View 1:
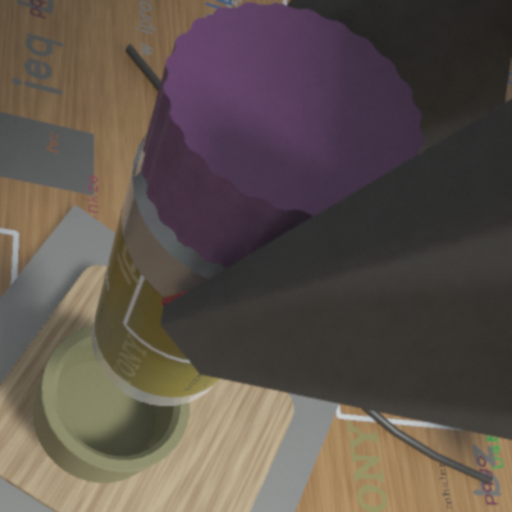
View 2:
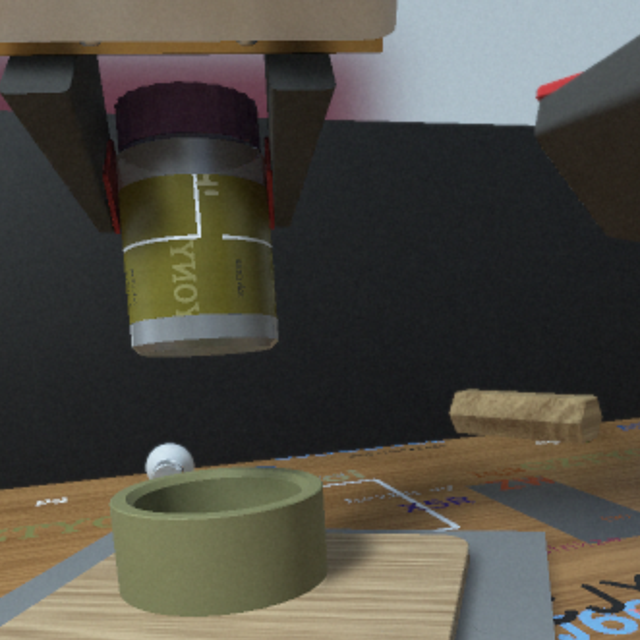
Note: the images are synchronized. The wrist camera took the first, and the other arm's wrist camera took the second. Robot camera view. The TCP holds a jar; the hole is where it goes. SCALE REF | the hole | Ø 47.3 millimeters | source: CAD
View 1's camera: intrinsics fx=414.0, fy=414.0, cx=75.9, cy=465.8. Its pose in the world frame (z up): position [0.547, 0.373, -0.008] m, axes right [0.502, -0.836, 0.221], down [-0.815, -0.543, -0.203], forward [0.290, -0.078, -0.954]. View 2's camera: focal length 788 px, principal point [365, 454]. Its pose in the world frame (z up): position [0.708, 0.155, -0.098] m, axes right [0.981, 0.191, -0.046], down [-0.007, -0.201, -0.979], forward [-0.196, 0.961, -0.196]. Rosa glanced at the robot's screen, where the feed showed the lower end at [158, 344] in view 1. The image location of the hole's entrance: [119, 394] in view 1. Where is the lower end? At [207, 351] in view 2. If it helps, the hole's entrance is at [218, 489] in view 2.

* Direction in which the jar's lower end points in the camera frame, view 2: [0.07, 0.99, 0.08]
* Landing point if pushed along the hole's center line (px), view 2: [218, 488]
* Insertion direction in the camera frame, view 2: [0.05, 0.98, 0.20]
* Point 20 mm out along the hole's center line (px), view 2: [212, 419]
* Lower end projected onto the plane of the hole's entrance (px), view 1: [116, 393]
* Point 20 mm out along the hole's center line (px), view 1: [138, 372]
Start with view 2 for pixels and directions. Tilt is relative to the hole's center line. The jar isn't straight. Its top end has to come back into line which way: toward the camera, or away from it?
toward
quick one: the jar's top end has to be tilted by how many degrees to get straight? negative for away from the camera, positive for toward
+7°
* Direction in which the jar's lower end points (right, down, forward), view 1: [-0.10, 0.23, 0.97]
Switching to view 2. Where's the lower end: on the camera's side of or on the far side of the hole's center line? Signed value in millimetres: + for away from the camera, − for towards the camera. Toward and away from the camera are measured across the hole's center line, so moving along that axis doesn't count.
1
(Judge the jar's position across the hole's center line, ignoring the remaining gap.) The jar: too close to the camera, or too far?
Too far
